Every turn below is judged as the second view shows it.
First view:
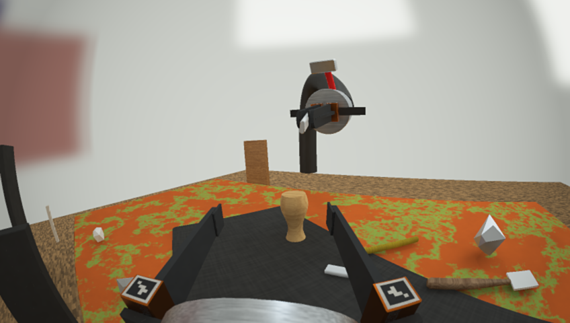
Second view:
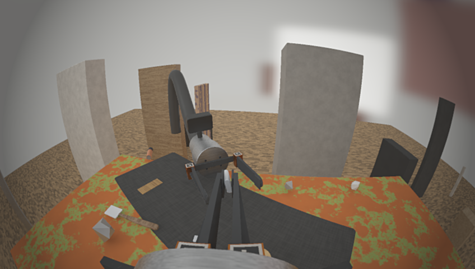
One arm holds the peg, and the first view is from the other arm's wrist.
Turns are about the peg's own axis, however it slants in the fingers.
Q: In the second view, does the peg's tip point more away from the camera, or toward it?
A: away
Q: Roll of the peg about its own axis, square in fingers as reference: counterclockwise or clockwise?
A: counterclockwise
